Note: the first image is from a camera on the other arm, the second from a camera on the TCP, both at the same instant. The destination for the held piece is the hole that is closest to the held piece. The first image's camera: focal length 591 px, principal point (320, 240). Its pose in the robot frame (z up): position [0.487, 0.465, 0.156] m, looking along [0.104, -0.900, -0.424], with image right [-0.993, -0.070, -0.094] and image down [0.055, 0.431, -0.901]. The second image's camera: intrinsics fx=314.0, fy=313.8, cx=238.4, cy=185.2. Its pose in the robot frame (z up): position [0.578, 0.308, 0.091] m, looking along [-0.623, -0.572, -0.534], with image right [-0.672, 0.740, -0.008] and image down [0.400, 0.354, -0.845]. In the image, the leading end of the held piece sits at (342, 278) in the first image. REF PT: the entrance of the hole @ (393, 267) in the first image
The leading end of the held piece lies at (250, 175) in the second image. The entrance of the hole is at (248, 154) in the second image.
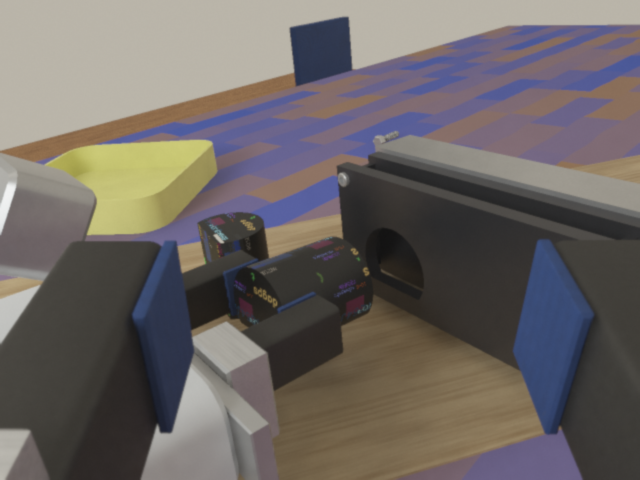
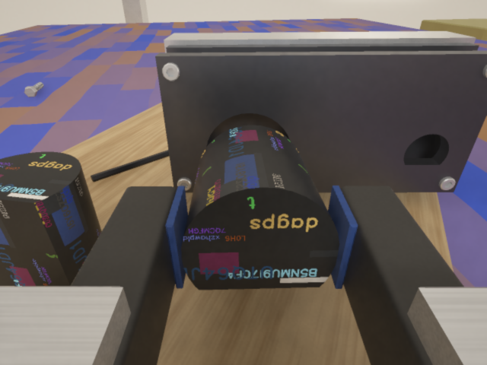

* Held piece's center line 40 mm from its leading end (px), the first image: (264, 311)
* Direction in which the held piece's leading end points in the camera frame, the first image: [0.77, -0.28, 0.57]
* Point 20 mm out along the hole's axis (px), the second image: (249, 177)
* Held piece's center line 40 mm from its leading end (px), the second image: (259, 250)
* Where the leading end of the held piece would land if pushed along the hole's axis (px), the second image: (248, 141)
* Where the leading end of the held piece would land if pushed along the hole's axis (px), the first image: (392, 255)

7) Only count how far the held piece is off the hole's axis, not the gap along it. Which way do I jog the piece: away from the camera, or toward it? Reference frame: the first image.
away

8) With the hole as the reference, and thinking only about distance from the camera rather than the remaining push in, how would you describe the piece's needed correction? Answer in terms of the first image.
Further from the camera

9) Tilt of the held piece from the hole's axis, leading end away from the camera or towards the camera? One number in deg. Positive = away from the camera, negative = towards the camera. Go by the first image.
4

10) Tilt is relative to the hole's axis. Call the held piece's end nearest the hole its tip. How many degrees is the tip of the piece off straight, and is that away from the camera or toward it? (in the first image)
4°, away from the camera

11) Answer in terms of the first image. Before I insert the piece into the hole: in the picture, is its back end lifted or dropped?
Lifted

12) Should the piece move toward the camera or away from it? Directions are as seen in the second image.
away

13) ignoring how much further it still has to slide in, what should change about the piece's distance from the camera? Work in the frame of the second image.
make it farther
